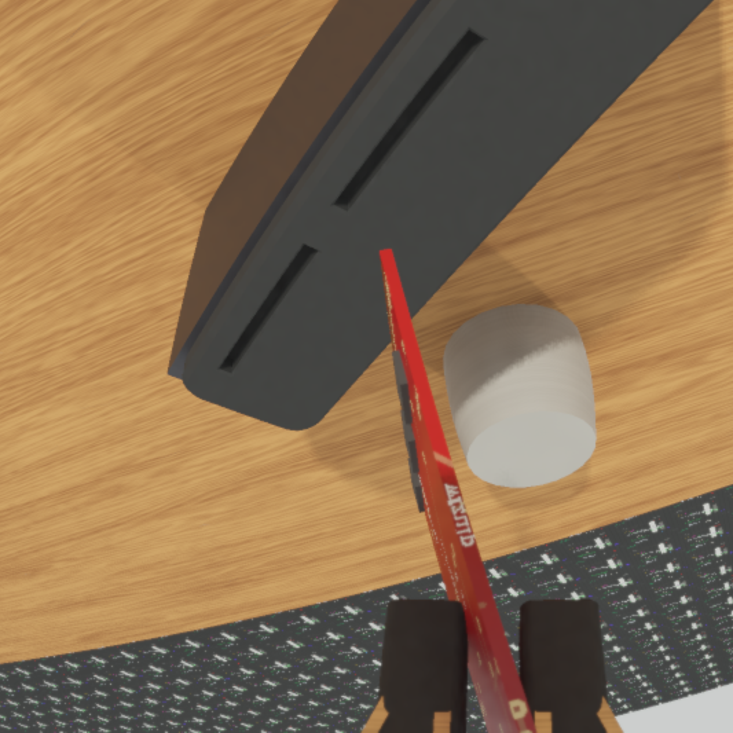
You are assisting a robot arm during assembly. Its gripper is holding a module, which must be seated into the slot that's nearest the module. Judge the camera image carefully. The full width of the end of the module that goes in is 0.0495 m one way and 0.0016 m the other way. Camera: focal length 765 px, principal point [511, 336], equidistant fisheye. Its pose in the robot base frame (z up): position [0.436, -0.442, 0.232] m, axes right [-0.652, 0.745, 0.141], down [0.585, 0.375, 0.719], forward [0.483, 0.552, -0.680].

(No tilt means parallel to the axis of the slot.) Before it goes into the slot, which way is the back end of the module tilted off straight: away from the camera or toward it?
The back end is tilted 5° away from the camera.
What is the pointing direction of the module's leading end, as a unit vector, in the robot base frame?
[0.03, -0.17, -0.98]
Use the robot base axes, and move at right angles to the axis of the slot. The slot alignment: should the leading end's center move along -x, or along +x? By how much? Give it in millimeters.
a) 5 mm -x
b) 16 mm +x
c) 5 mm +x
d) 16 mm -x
a
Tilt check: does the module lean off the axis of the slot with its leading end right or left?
Left
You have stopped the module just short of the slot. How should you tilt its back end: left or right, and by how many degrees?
Left, 9°
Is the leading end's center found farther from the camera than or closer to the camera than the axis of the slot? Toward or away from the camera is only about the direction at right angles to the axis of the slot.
Farther
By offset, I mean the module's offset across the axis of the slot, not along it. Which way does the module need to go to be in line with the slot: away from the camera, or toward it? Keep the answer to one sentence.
It needs to go toward the camera.
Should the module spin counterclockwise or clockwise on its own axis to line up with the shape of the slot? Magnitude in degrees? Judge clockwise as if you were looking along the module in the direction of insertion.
Clockwise, 38°
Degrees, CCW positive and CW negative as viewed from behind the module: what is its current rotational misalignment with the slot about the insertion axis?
38°
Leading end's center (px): [399, 362]
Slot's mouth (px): [403, 127]
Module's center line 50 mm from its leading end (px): [488, 675]
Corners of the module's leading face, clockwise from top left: [379, 252], [391, 250], [414, 441], [406, 443]
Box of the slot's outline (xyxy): [333, 30, 484, 213]
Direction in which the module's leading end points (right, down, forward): [-0.29, -0.76, 0.59]
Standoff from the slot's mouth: 63 mm
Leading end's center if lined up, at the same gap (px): [417, 342]
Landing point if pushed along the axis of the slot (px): [389, 144]
